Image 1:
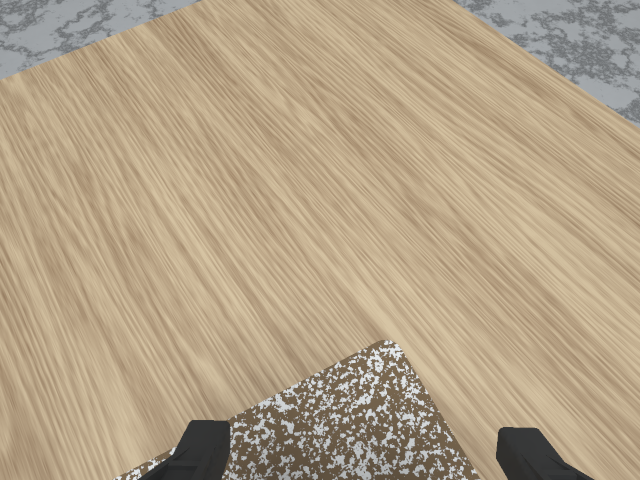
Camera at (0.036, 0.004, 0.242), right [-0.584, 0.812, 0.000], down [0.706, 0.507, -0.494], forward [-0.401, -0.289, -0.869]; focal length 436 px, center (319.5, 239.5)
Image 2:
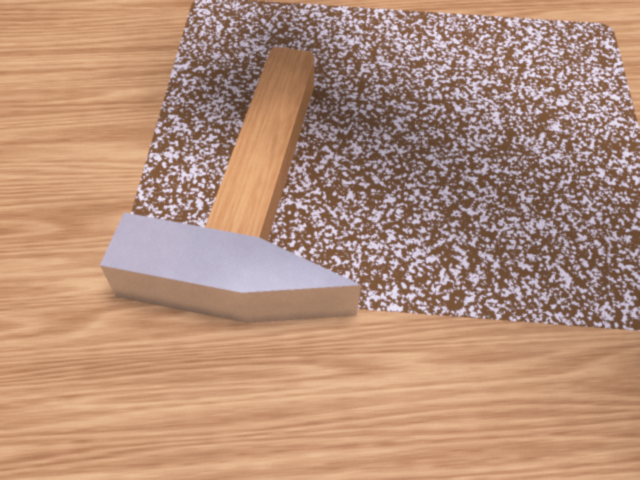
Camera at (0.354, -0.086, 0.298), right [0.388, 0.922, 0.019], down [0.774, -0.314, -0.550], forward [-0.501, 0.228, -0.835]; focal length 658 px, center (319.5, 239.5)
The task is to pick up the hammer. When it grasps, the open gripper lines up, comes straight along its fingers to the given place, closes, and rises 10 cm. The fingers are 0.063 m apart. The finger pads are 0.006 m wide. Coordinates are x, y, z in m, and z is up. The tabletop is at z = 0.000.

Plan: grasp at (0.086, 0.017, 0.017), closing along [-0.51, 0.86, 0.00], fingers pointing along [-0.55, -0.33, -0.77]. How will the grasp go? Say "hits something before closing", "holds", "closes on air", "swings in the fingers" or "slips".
hits something before closing
